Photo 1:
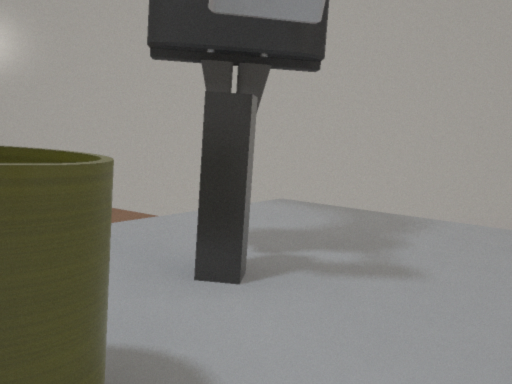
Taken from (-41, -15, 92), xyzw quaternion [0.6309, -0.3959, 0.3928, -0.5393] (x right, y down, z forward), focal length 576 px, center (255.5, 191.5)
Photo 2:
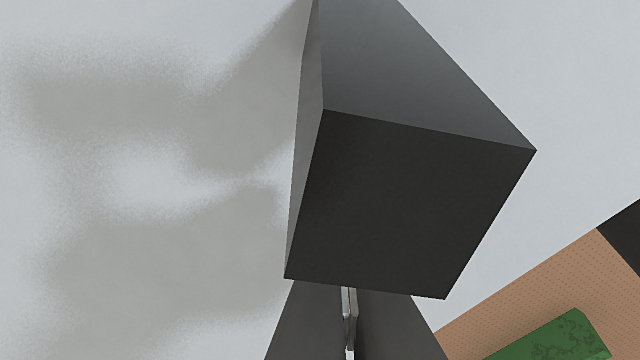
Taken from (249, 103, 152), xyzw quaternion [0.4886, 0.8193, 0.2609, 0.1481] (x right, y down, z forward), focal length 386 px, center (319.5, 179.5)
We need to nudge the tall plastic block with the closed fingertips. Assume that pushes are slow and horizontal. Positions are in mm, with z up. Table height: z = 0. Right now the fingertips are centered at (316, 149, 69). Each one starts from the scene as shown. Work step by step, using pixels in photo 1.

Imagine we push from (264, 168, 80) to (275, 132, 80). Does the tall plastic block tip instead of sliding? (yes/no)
Center of mass: (226, 186)
Path: (165, 141) to (227, 145)
The push is 80 mm up, and the edge of the base is 14 mm past the center of mass.
Tipping takes table friction over about 0.2, and most tables have more.
Answer: yes

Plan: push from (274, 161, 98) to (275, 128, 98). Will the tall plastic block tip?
Center of mass: (226, 186)
Path: (185, 112) to (234, 115)
The push is 98 mm up, and the edge of the base is 15 mm past the center of mass.
Tipping takes table friction over about 0.2, and most tables have more.
Answer: Yes.
